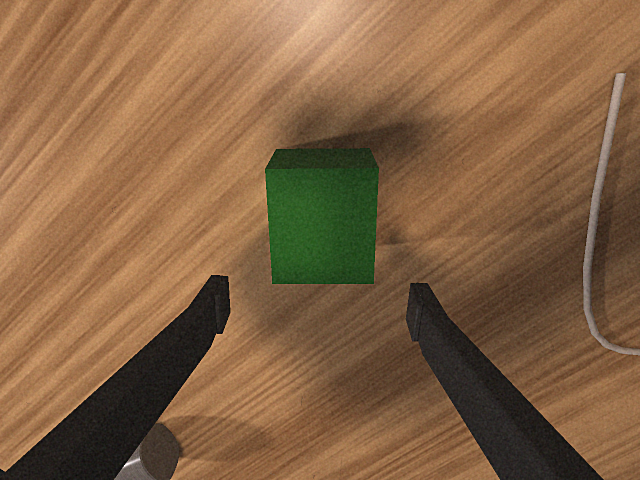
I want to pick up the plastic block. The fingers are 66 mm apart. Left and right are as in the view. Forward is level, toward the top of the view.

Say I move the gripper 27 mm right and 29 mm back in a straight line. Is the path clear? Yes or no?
Yes
